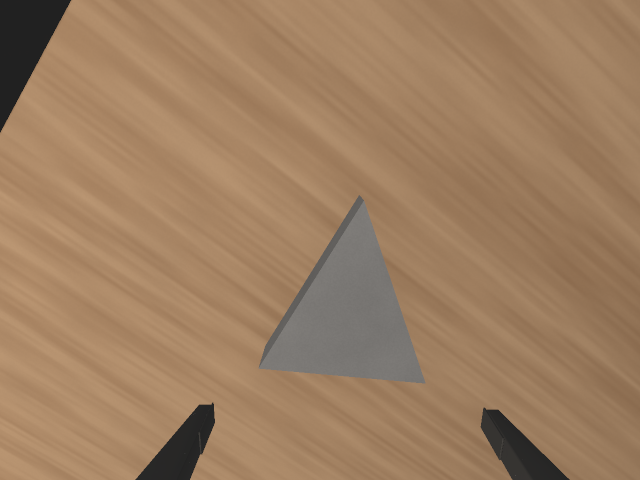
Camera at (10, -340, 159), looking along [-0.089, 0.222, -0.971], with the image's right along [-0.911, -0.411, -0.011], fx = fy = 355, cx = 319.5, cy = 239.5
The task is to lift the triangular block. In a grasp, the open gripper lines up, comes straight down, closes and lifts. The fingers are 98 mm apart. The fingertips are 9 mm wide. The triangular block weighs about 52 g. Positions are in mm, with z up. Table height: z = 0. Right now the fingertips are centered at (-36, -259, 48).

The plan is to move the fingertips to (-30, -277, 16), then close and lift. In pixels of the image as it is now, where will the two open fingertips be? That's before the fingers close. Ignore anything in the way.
(237, 324) and (458, 327)

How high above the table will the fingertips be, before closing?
16 mm

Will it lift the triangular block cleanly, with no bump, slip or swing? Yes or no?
Yes
